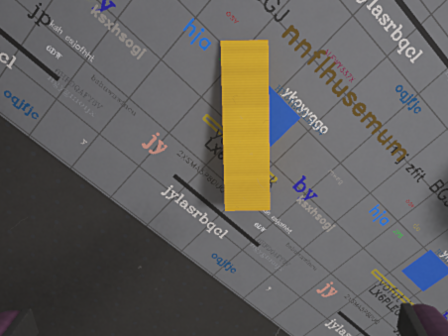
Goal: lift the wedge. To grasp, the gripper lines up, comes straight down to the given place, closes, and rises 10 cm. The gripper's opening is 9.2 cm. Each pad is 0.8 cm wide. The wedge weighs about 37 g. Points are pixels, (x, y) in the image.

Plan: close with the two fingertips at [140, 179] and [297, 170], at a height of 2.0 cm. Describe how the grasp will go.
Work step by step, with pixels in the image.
Way in: clear.
The fingers overlap it by 0.7 cm from their tips.
Width at the pads: 2.7 cm
Once gripped, the pads press on it about 10° from head-on.
Weight: about 37 g
Center of mass: [246, 145], 1.4 cm horizontally from the middle of where it's gripped
The pads can hold that.
Answer: It's held firmly, and lifts cleanly.
